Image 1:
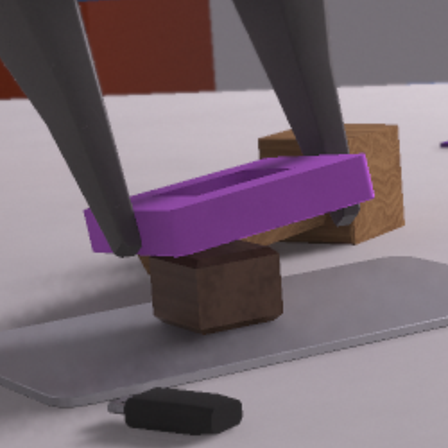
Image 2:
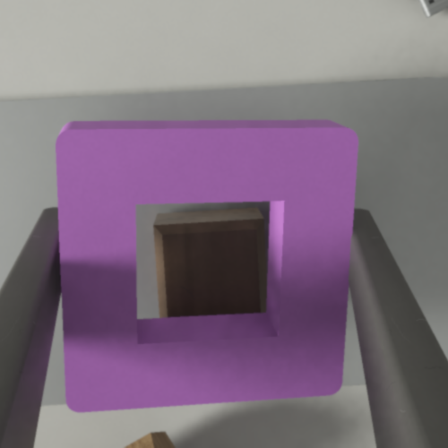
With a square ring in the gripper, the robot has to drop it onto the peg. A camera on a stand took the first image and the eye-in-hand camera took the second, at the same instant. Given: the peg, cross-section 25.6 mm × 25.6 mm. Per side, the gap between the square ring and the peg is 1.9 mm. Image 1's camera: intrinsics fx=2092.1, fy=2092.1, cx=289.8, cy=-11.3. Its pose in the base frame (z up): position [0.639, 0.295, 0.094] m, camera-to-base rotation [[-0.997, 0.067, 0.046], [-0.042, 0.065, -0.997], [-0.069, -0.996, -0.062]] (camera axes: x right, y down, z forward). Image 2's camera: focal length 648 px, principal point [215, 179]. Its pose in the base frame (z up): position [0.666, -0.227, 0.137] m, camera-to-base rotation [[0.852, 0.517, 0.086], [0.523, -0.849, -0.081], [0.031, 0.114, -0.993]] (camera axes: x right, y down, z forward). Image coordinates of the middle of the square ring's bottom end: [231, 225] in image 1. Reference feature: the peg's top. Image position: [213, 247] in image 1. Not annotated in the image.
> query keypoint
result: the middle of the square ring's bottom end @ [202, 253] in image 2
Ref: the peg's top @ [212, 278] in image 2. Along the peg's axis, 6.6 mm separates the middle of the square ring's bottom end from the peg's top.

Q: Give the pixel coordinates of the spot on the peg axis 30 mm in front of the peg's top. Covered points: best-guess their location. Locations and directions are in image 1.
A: [205, 136]
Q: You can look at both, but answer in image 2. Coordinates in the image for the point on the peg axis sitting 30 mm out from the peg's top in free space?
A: [216, 321]
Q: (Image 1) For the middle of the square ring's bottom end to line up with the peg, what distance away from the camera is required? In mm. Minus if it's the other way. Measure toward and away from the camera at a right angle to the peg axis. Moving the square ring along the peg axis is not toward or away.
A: 5.6
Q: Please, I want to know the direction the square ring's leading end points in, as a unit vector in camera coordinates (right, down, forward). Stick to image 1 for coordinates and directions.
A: [0.22, 0.97, 0.02]
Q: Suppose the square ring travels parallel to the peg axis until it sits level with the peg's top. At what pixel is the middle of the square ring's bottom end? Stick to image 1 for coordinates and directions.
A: [233, 250]
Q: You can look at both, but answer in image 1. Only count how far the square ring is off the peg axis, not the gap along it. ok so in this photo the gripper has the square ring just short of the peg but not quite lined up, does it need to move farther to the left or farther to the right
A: farther to the left
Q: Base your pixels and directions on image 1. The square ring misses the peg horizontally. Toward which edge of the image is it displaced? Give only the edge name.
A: right
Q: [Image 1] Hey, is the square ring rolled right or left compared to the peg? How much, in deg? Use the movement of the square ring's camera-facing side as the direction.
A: Left, 4°
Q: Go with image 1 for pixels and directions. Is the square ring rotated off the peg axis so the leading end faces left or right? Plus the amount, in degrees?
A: Right, 9°
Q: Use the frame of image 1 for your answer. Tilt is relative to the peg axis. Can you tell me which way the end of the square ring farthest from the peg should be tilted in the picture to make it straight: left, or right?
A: Right
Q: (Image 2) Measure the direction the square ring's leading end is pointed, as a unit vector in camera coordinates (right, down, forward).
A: [-0.15, -0.22, 0.96]
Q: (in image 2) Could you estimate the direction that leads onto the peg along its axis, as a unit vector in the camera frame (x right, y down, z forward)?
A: [-0.03, -0.11, 0.99]
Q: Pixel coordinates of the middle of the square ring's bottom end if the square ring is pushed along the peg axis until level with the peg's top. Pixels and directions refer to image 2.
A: [202, 246]
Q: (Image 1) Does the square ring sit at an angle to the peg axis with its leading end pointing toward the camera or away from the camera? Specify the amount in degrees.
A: Toward, 3°
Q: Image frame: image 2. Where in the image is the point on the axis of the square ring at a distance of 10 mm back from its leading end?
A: [209, 270]
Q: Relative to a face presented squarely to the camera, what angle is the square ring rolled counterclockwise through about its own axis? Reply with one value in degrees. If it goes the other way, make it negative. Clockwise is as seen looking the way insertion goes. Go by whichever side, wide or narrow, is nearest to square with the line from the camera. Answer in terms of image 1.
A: 25
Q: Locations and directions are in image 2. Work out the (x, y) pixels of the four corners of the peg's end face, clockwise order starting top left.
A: [162, 234], [256, 229], [261, 320], [168, 326]
